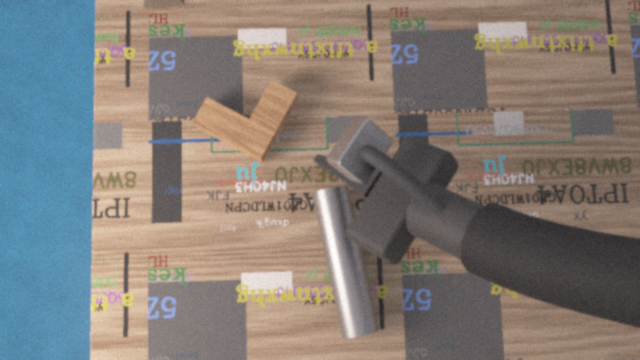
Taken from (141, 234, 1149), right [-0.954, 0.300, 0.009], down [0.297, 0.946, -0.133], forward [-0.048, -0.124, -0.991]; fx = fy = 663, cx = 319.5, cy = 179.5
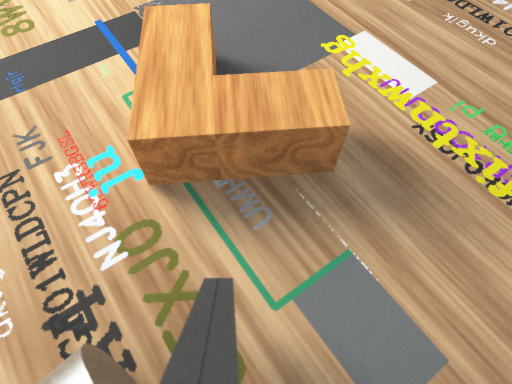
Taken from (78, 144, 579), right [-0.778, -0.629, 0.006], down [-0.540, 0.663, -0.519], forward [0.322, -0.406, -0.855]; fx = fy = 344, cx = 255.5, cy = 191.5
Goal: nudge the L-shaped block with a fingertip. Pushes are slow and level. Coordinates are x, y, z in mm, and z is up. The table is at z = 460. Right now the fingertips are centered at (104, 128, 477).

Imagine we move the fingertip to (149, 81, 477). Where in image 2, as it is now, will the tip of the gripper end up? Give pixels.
(214, 123)

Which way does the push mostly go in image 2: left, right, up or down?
up

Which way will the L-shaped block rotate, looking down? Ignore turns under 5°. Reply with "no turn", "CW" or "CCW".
no turn

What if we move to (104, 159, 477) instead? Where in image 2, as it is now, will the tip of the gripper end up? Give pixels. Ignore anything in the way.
(138, 380)

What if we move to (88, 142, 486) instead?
(227, 361)
